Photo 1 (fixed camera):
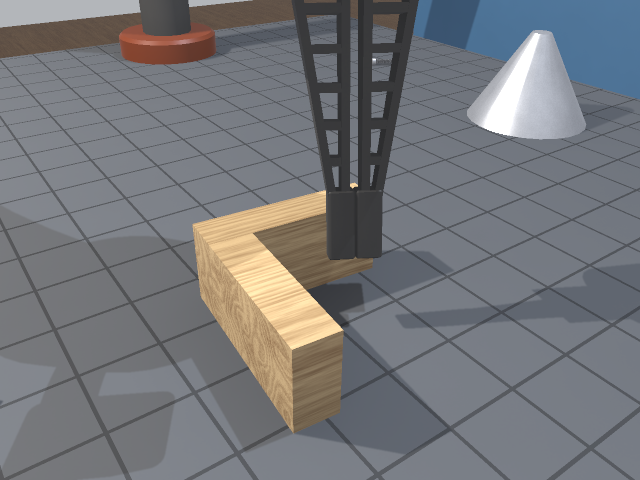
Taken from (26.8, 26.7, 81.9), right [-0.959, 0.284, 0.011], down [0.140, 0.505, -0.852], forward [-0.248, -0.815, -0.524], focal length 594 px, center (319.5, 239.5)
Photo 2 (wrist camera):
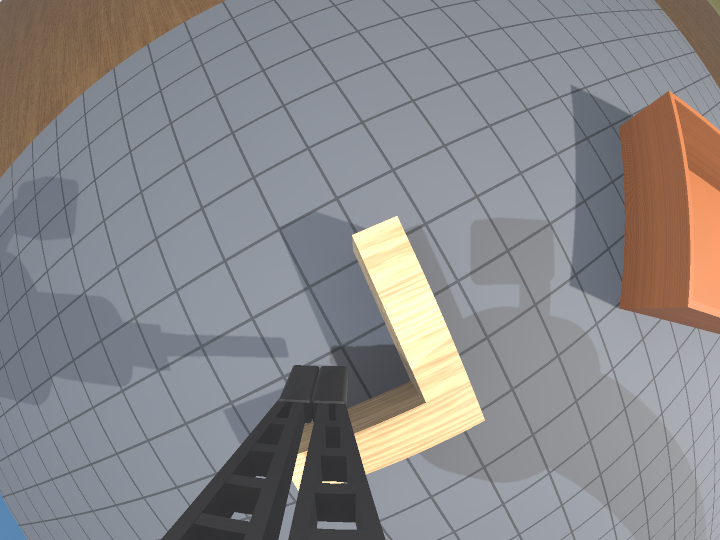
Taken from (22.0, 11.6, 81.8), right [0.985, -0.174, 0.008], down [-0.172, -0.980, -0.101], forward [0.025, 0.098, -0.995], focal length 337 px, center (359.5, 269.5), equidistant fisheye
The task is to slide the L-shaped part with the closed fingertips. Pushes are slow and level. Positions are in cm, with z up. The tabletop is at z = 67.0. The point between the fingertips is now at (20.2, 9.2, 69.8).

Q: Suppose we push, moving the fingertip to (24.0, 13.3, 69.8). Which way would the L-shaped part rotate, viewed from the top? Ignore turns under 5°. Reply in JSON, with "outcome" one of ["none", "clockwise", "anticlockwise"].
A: {"outcome": "clockwise"}

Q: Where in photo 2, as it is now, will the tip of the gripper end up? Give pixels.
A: (403, 246)

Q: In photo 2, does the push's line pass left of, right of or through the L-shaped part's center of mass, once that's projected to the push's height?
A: Left of it
